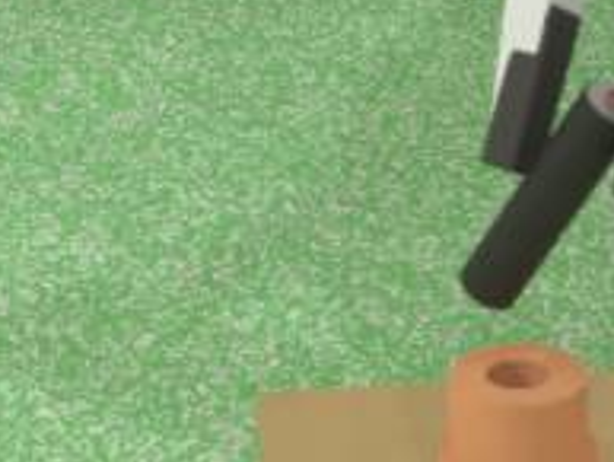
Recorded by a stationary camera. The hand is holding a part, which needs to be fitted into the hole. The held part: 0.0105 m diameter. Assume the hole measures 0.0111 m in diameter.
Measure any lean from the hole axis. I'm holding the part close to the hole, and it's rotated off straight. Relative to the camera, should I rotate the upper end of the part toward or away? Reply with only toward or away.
away
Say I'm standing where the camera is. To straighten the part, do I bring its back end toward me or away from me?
Away
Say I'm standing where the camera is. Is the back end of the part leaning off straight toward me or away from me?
Toward
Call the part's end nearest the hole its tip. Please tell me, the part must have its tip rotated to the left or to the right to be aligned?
To the right.
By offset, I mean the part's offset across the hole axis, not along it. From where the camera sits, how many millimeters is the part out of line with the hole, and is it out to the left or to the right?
5.1 mm, to the left
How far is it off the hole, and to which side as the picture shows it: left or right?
5.1 mm to the left
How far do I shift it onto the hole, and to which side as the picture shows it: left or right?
5.1 mm to the right
